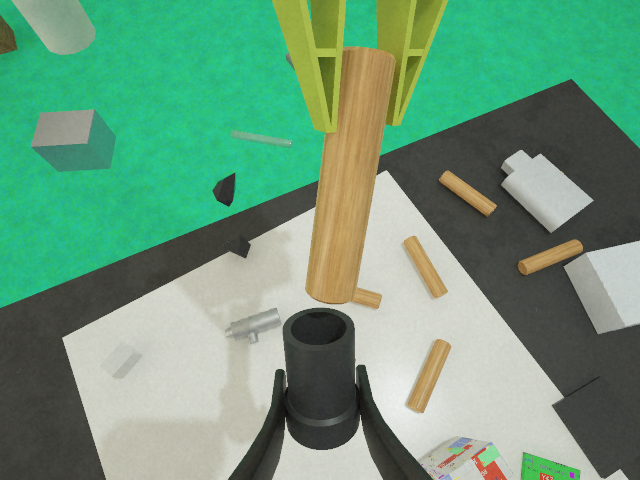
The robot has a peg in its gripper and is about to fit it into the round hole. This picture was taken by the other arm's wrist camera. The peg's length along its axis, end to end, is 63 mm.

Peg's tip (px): [329, 294]
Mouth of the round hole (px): [318, 327]
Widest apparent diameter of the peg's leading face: 44 px
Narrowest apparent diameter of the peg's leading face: 19 px
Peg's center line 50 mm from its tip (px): [357, 109]
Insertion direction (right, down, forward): [0.04, 0.91, 0.40]
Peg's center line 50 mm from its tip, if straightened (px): [323, 107]
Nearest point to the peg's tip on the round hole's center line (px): [317, 301]
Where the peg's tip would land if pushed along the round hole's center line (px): [330, 319]

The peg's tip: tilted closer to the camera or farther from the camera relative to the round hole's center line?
Closer

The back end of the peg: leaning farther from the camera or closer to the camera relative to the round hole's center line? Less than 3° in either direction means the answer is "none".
Farther

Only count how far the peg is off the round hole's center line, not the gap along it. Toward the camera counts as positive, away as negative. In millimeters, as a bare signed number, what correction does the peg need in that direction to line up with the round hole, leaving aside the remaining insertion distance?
3.6

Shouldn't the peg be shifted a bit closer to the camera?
Yes

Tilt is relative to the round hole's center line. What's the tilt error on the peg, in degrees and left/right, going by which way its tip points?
10° left

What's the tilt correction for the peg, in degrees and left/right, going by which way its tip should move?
10° right
